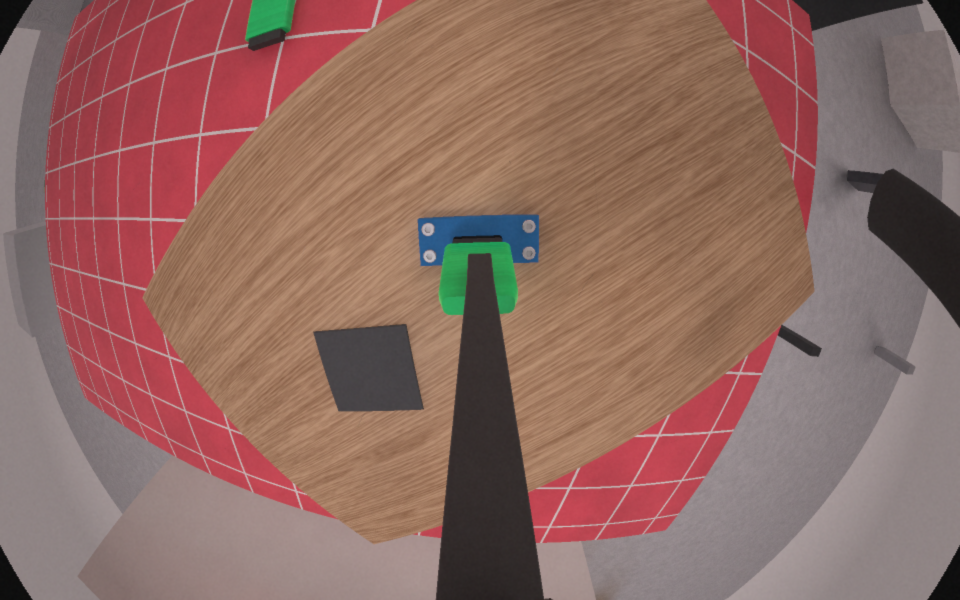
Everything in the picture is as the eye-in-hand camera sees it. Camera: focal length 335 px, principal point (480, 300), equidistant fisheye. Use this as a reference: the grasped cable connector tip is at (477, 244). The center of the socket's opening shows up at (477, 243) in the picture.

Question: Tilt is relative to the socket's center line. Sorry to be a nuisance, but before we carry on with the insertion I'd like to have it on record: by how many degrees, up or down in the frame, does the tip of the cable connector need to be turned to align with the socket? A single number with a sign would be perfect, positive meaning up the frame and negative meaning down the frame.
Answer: -20°
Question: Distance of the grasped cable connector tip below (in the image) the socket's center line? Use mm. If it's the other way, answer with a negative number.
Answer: 0
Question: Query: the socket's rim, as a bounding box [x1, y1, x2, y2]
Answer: [452, 235, 502, 252]
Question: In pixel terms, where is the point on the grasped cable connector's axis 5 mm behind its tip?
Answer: (477, 249)
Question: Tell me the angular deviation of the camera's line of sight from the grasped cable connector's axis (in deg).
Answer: 29 degrees
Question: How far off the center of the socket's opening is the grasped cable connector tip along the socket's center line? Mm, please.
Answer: Can't tell exactly from nearly end-on: probably 1 to 19 mm. A look from the side would help.
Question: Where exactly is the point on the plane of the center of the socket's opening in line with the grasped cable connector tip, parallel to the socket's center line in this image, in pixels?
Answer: (477, 243)
